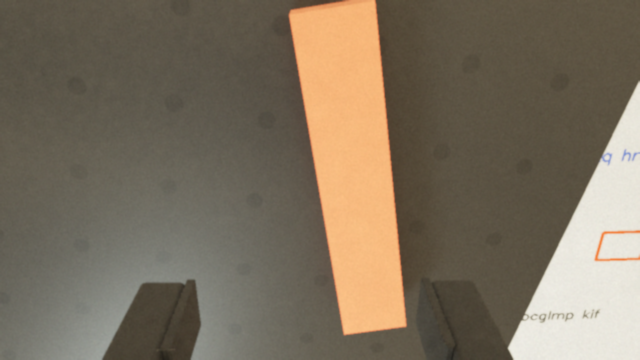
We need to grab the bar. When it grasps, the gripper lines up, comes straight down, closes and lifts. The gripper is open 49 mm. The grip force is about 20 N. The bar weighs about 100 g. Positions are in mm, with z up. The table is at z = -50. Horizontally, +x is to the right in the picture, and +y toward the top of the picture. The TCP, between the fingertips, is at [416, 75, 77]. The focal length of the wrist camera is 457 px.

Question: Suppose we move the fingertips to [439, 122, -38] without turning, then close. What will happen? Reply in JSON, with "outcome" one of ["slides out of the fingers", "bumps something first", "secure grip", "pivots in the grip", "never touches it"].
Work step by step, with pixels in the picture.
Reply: Open fingertips: [302, 21] and [422, 22]
Their height above the table: 12 mm
Way in: a finger hits the bar at [298, 13].
Answer: {"outcome": "bumps something first"}

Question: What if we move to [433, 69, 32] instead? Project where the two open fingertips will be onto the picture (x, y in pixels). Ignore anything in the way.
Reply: [284, 222] and [437, 221]

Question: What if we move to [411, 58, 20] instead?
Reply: [224, 231] and [364, 230]

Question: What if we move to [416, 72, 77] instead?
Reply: [200, 310] and [416, 309]
